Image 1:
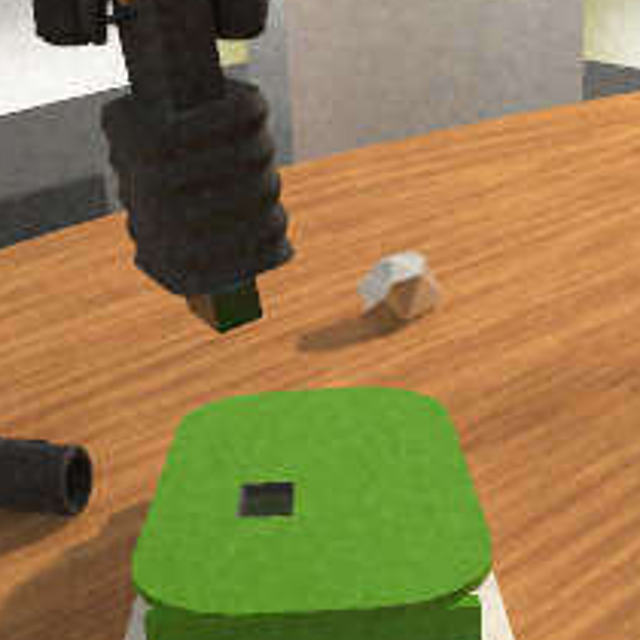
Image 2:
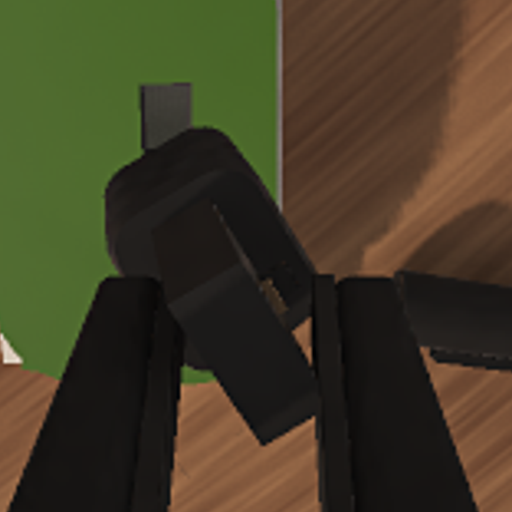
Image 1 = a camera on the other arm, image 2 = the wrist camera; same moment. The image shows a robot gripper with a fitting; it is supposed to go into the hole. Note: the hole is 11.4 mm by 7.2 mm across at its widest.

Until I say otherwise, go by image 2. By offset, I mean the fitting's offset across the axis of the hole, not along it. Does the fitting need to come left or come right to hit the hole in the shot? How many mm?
Left, 3.9 mm
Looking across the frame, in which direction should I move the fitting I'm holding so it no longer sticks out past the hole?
To the left.
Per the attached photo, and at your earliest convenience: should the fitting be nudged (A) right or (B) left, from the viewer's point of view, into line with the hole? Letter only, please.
B
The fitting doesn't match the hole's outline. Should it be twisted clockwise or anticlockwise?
clockwise
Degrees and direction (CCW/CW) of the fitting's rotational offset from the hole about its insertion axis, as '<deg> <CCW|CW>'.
29 CCW
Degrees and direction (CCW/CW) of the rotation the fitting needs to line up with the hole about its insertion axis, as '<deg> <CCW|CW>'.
29 CW
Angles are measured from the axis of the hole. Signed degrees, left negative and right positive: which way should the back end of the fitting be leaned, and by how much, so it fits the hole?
-5°
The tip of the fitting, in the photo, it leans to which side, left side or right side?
left
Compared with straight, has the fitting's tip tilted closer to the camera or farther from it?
Farther from the camera.
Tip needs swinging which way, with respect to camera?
Toward the camera.
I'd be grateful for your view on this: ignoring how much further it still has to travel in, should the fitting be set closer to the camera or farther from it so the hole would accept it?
closer
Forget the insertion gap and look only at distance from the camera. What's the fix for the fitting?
Move it toward the camera.
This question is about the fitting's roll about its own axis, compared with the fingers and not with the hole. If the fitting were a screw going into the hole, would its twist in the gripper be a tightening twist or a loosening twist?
It would be a loosening twist of 30 degrees.
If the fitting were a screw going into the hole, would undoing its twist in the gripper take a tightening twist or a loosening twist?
It would take a tightening twist of 30 degrees.
